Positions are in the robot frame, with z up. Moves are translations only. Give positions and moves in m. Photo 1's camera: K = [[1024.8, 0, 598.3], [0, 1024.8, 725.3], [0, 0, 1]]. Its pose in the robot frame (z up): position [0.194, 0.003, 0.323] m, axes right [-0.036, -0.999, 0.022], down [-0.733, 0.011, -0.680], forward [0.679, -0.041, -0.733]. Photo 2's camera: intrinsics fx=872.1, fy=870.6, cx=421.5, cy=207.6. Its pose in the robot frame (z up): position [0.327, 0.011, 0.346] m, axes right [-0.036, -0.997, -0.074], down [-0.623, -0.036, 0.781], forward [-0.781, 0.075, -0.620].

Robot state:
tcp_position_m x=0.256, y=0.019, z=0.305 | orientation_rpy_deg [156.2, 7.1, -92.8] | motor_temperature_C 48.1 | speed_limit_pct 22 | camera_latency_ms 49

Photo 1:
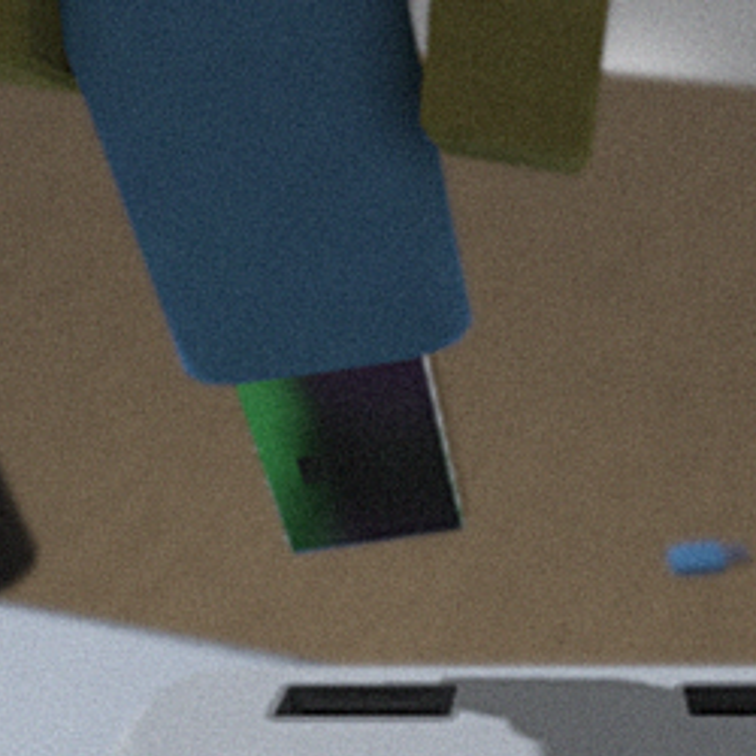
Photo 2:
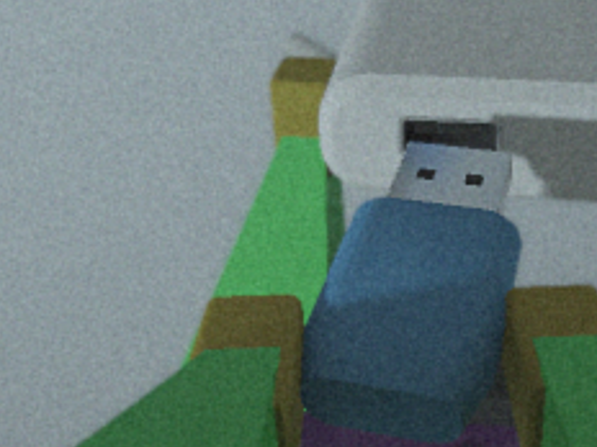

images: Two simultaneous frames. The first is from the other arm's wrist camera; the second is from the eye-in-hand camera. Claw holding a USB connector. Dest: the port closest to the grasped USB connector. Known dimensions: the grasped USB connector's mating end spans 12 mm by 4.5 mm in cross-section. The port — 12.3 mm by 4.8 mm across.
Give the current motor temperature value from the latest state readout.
48.1 C

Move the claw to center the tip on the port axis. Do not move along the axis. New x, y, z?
x=0.253, y=0.021, z=0.306

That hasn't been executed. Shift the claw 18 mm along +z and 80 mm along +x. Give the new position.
x=0.336, y=0.019, z=0.323
